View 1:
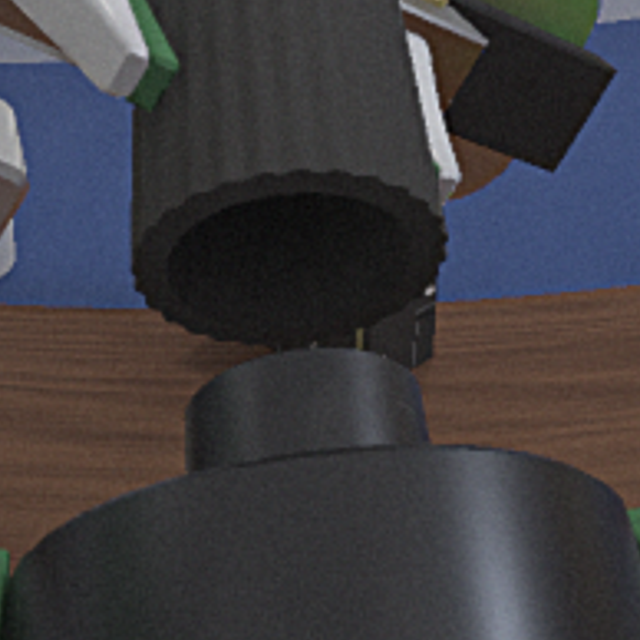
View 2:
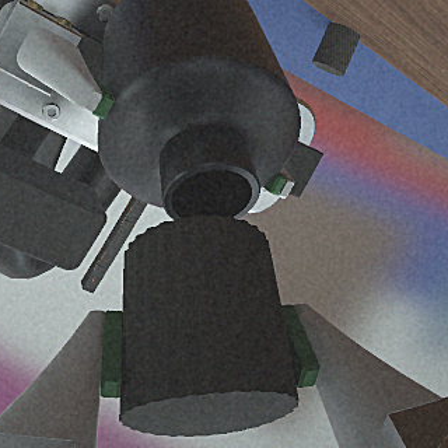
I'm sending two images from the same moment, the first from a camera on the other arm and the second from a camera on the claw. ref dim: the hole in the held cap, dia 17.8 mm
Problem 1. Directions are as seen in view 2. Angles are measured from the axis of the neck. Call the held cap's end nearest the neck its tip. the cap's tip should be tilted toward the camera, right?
no

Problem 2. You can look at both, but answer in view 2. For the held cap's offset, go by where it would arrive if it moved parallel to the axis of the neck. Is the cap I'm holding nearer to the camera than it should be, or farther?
It's farther than it should be.

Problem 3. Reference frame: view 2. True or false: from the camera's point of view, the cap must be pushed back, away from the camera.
False

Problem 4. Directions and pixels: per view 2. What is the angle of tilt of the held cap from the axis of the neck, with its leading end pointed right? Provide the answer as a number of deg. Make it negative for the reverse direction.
2

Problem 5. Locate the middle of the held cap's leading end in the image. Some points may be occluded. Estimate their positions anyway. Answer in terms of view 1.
(290, 266)

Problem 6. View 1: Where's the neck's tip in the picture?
(302, 409)

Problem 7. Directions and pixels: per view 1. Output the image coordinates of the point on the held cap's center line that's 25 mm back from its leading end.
(268, 27)

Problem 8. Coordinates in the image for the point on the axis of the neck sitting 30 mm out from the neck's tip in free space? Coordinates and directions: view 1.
(268, 119)

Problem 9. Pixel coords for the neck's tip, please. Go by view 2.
(212, 198)

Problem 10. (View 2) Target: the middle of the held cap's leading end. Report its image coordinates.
(196, 256)

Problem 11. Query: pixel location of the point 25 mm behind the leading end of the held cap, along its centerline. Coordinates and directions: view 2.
(208, 401)

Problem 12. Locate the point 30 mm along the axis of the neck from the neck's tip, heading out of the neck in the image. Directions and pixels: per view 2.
(240, 355)

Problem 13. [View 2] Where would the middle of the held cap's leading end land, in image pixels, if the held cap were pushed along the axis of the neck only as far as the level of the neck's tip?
(191, 215)

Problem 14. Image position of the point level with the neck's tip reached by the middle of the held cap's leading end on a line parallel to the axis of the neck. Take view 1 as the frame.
(302, 370)
